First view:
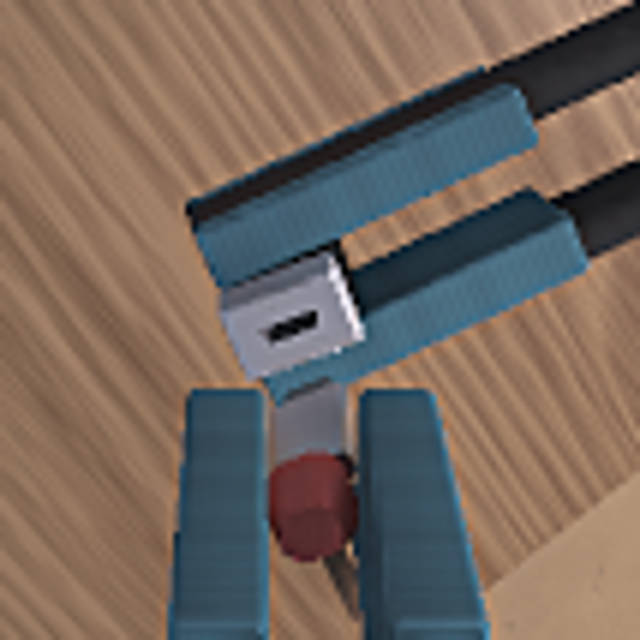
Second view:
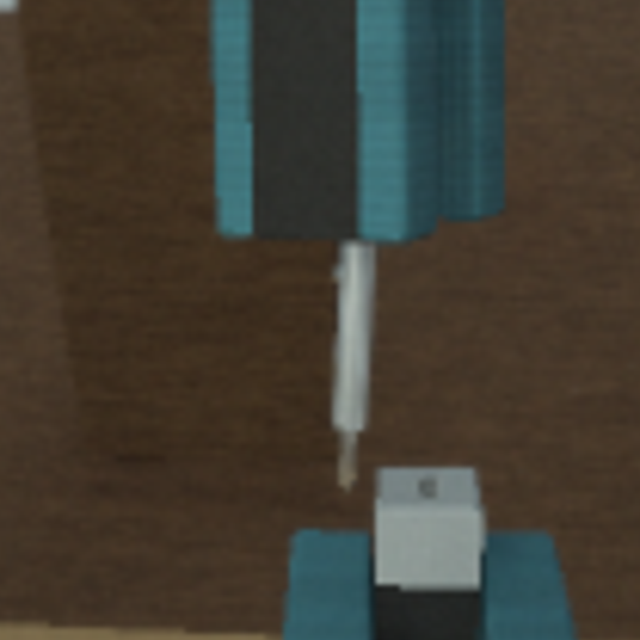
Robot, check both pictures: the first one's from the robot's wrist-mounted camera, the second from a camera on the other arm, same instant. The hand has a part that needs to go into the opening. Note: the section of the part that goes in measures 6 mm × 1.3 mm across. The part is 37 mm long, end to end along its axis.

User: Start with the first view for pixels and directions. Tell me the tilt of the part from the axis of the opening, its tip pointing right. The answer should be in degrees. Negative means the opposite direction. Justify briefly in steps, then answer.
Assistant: Tip at (308, 387)
30 mm back along its center line: (311, 501)
If it were straight, that would be at (315, 512)
The difference has a component of 3.4 px left
At about 10.49 px/mm, that's 3.4 / 10.49 = 0.3 mm
Its tail end leans asin(0.3 / 30) = 1° that way, so its tip points right
=> +1

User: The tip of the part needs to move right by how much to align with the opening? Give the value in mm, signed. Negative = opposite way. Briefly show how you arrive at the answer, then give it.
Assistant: Tip at (308, 387), opening at (290, 328)
Gap along the axis ≈ 0.2 mm
Pushed straight in, it lands at (308, 386)
Its miss has a component of 15.8 px right
Scale that way ≈ 8.92 px/mm
Offset = 15.8 / 8.92 = 1.8 mm
=> -1.8

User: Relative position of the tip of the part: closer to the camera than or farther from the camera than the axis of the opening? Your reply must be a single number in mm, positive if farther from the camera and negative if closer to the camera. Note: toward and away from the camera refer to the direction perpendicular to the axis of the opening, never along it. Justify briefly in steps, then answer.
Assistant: The first view: tip at (308, 387), opening at (290, 328)
The second view: tip at (345, 481), opening at (428, 487)
Let g be the gap along the axis, d the offset away from the first view's camera, and s the offset to the right in the first view
s ≈ 1.8 mm
In the first view it looks 6.8 mm out along the axis: 0.36 g + 0.93 d - 0.01 s = 6.8
In the second view it looks 0.3 mm out along the axis: 0.96 g + 0.09 d - 0.26 s = 0.3
Solving: g = 0.1 mm, d = 7.3 mm
=> +7.3

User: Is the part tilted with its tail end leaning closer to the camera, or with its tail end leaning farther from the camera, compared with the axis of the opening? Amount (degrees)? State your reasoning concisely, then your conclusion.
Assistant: Tip at (308, 387)
30 mm back along its center line: (311, 501)
If it were straight, that would be at (315, 512)
The difference has a component of 11.1 px closer to the camera
At about 9.23 px/mm, that's 11.1 / 9.23 = 1.2 mm
Its tail end leans asin(1.2 / 30) = 2° that way, so its tip points farther from the camera
=> Closer, 2°

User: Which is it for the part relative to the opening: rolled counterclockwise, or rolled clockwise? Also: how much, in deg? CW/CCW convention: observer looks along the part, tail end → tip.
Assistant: Counterclockwise, 2°

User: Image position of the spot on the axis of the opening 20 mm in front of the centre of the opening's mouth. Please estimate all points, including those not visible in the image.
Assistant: (292, 401)

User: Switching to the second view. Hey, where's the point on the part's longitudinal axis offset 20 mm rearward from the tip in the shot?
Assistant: (358, 260)

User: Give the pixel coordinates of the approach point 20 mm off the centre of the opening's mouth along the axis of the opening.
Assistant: (434, 265)

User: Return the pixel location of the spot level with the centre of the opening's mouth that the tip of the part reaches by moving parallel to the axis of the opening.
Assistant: (345, 483)
